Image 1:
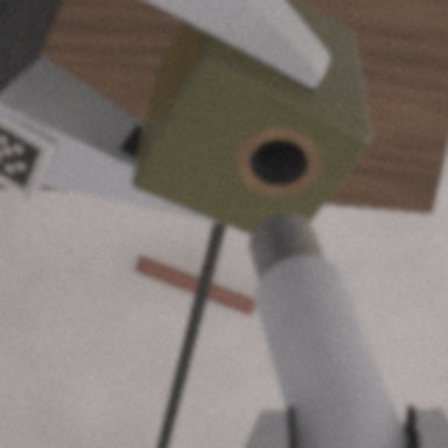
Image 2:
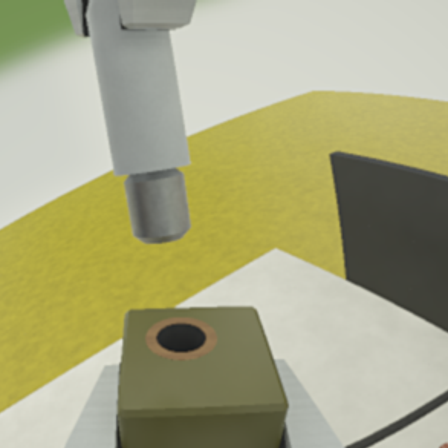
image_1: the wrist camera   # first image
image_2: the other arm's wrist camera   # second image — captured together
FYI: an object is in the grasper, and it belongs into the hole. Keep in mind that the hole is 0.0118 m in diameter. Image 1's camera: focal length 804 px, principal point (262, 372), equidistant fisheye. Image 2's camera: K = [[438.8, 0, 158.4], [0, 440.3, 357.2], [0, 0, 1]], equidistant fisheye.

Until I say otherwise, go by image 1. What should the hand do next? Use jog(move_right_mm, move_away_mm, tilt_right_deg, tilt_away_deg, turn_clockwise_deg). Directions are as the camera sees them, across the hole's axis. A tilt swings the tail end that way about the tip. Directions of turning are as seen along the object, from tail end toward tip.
jog(0.0, 4.1, -13, 0, 0)
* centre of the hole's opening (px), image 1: (279, 163)
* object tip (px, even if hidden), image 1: (279, 233)
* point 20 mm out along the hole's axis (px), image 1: (279, 229)
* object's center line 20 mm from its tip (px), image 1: (308, 317)
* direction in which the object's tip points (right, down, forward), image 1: [-0.21, -0.76, 0.62]
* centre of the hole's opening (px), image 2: (181, 337)
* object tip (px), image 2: (163, 238)
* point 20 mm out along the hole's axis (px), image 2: (180, 260)
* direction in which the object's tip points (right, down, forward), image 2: [0.15, 0.87, 0.47]
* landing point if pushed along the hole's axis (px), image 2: (166, 343)
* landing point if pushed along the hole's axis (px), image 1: (279, 146)
